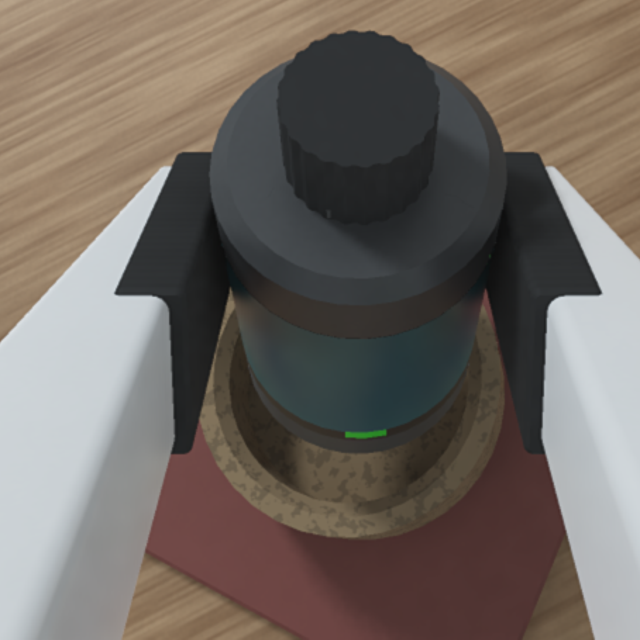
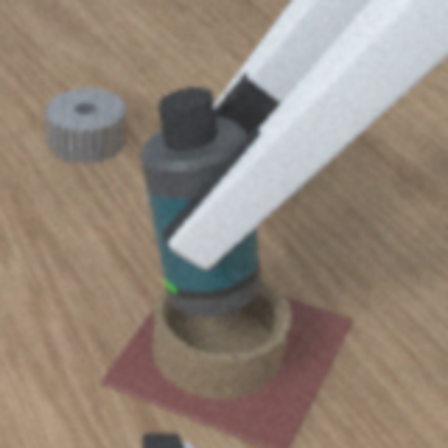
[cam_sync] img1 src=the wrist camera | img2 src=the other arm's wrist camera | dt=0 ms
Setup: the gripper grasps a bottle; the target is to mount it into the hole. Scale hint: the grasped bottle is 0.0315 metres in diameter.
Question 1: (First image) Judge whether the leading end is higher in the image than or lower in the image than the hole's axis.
Higher
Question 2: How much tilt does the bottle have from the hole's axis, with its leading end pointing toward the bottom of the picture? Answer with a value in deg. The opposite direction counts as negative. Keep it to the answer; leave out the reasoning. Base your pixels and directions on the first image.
11
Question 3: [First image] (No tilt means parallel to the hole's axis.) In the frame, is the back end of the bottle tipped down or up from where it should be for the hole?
up
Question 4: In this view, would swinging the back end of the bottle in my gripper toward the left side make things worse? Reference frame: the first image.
No
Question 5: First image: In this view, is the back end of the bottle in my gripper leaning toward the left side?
No
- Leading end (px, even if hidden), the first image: (358, 347)
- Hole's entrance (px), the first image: (345, 373)
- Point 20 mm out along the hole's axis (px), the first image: (322, 352)
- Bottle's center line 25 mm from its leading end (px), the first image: (358, 275)
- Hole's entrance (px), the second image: (221, 311)
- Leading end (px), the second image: (214, 292)
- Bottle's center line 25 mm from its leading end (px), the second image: (204, 227)
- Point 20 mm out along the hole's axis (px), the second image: (227, 265)
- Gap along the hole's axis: 6.2 mm
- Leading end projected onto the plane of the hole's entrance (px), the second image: (213, 305)
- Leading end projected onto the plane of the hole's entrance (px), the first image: (364, 354)
